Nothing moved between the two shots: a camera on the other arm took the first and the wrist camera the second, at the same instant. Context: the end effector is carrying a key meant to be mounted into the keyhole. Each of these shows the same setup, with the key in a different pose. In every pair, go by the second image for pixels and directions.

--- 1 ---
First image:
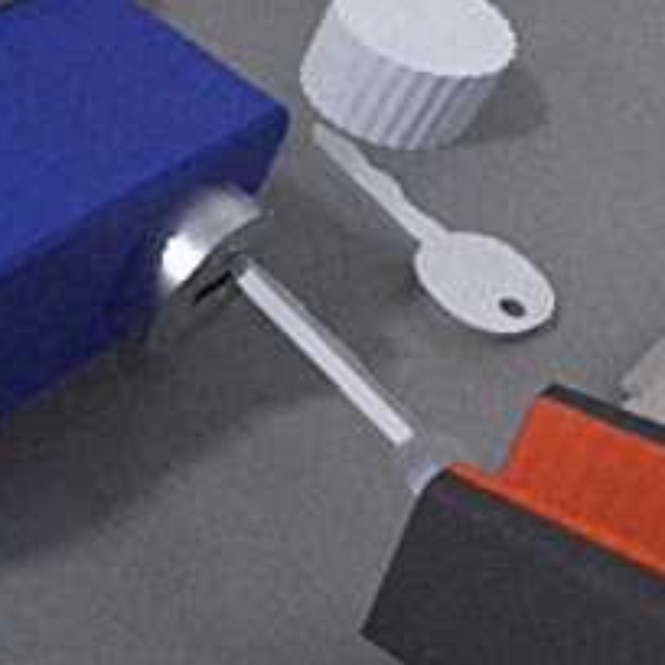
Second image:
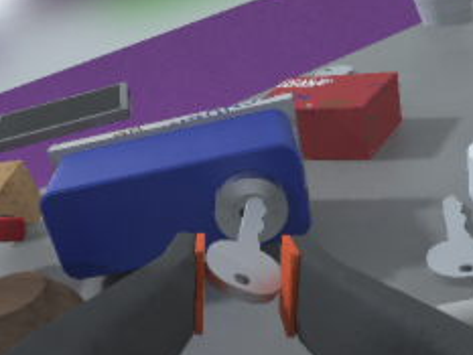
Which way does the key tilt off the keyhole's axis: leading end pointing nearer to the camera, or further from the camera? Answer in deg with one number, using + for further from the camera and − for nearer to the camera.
0
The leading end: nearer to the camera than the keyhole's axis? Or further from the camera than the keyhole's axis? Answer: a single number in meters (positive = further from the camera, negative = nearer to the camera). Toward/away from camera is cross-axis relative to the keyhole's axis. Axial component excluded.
-0.0034
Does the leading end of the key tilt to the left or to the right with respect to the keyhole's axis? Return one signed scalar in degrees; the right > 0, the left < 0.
9
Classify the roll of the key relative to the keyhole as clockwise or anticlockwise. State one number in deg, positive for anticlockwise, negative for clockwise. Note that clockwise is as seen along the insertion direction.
-32
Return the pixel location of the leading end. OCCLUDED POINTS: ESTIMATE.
(258, 201)
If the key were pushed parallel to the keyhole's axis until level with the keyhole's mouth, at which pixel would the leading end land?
(258, 200)

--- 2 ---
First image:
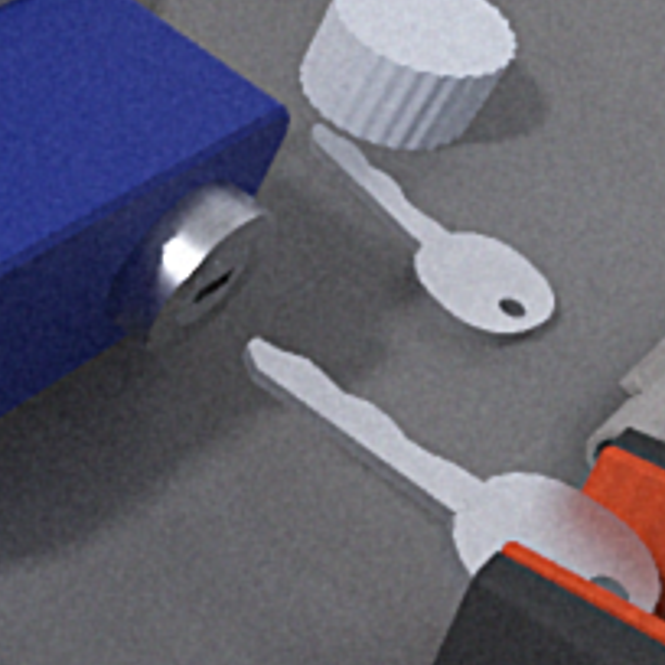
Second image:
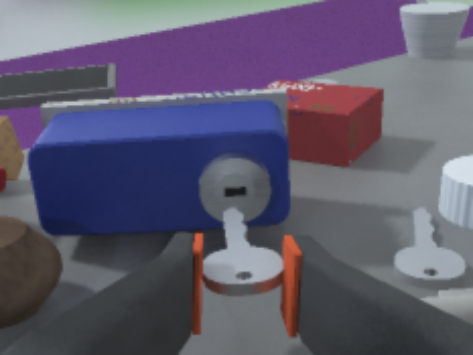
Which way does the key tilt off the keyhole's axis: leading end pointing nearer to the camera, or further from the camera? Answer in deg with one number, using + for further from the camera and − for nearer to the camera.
3
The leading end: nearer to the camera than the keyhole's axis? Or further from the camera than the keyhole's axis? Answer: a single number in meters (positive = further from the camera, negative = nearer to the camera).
0.0028
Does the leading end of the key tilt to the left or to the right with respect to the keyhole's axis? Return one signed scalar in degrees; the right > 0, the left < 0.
-3
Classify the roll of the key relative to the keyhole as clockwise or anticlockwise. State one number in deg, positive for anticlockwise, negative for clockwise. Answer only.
1
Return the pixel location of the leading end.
(232, 211)
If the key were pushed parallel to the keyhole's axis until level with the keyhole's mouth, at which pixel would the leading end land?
(232, 200)

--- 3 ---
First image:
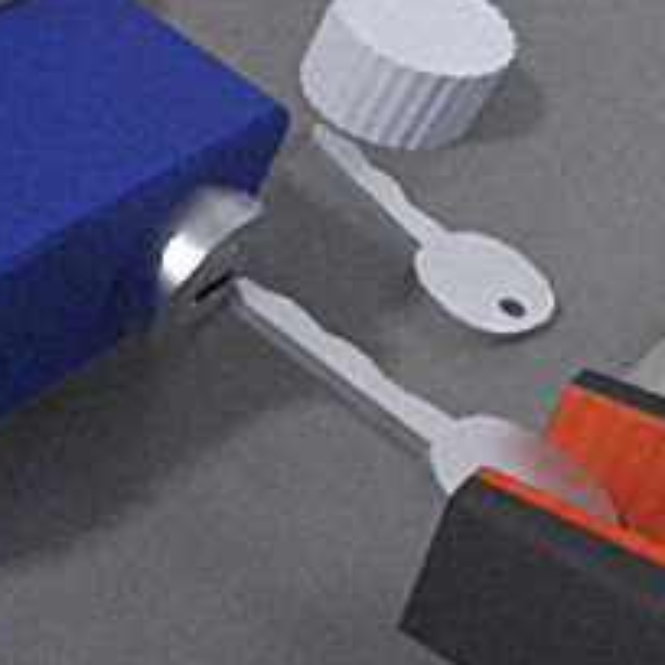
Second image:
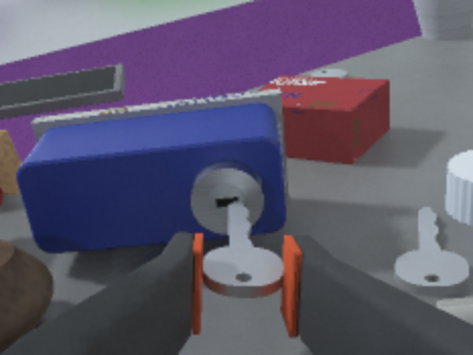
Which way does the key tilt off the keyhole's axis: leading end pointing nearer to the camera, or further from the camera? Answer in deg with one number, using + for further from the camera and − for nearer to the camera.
1
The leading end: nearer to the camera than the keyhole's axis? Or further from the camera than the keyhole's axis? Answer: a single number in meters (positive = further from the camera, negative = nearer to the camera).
0.0002
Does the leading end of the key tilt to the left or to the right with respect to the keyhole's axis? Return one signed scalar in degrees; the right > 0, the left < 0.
-1
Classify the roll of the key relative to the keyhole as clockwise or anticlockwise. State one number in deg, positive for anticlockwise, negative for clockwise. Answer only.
-9
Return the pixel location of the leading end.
(238, 204)
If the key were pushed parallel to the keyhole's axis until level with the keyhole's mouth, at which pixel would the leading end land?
(238, 203)

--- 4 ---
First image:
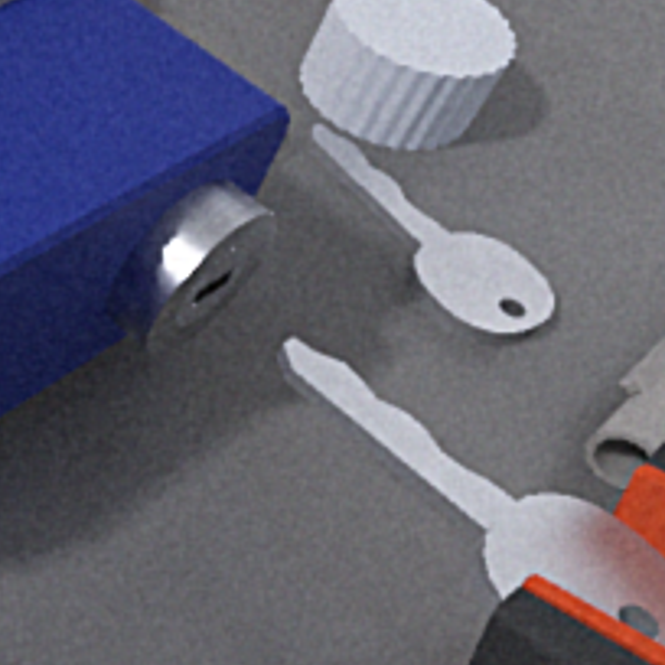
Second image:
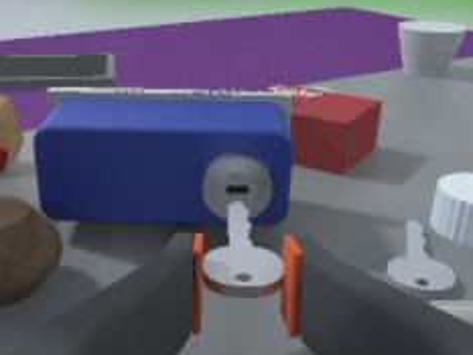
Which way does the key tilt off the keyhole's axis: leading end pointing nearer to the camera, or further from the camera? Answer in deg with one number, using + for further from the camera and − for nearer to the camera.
0
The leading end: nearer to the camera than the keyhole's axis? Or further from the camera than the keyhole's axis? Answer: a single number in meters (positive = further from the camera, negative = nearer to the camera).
0.0000
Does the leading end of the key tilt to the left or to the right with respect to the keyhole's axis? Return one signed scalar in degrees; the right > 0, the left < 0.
0
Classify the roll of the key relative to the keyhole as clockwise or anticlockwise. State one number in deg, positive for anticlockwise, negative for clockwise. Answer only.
0
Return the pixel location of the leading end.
(238, 204)
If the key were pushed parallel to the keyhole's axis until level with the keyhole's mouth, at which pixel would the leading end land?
(237, 189)

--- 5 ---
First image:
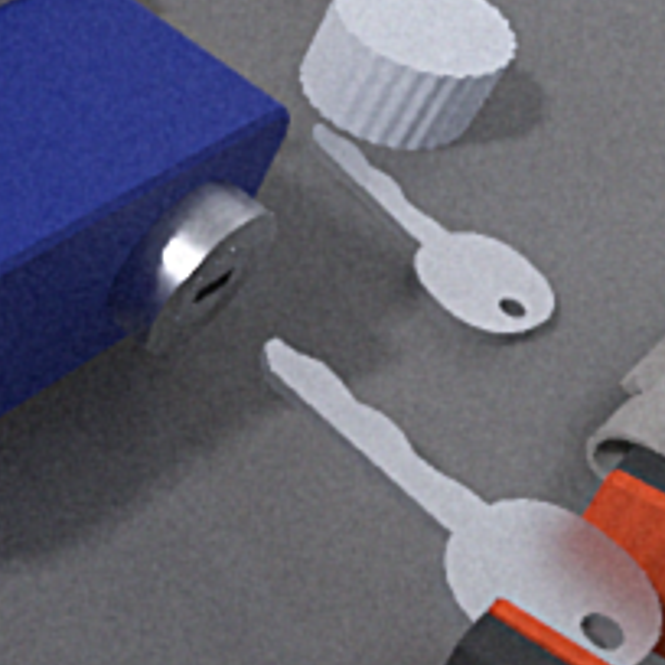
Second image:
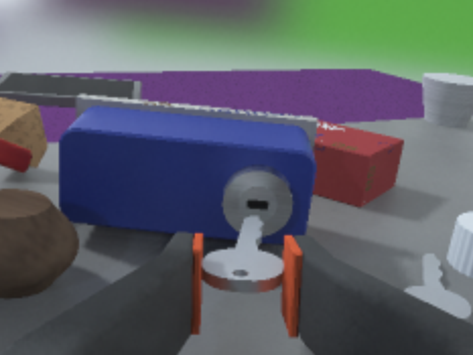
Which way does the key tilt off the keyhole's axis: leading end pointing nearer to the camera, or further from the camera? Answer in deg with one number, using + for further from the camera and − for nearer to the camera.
3
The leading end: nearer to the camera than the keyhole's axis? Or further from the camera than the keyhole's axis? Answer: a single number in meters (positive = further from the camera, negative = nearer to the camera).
0.0010
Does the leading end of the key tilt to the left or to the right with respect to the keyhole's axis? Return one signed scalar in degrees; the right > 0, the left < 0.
5
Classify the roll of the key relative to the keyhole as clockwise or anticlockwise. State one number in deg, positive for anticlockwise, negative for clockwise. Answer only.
4
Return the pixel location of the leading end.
(255, 219)
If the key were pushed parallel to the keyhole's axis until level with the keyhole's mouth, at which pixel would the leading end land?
(255, 207)

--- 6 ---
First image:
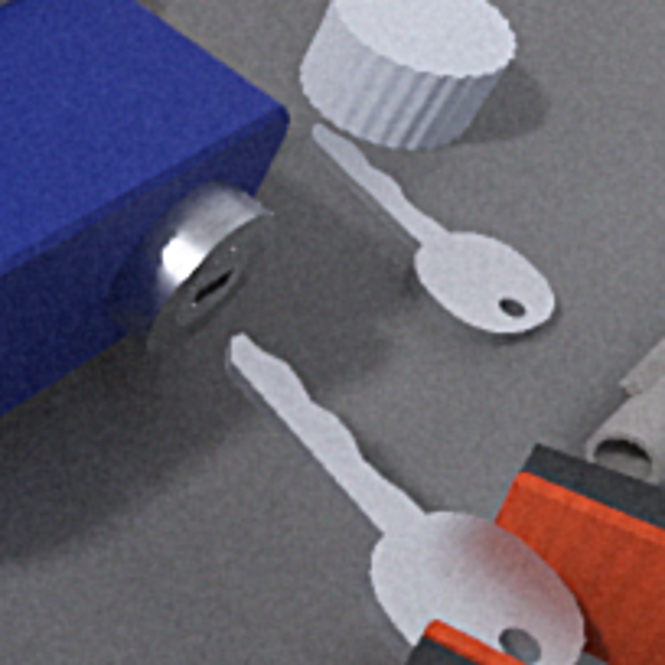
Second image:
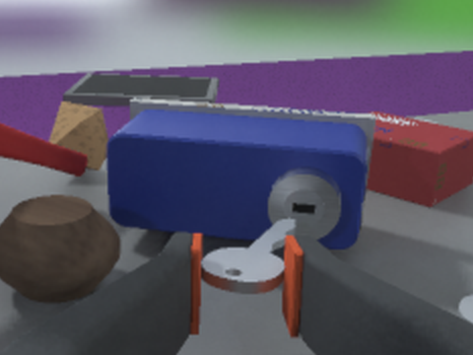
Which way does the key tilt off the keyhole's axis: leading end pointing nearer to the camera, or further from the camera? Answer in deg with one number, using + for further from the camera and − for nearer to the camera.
2
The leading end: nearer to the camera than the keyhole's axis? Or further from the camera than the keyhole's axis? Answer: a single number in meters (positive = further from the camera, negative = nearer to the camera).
0.0023
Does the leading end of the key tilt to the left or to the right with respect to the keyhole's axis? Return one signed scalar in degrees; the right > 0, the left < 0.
14
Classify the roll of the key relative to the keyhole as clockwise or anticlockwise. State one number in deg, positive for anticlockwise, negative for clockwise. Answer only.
0
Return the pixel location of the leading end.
(292, 222)
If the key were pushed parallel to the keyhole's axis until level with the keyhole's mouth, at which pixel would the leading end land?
(294, 213)
